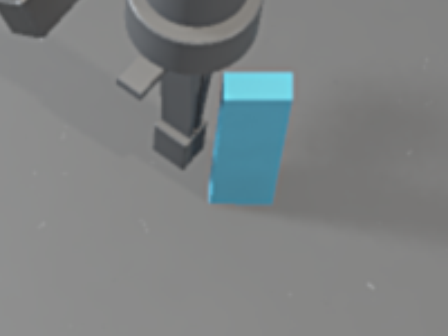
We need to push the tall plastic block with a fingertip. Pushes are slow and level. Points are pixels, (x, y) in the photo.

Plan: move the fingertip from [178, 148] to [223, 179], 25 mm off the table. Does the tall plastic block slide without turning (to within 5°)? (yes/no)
no
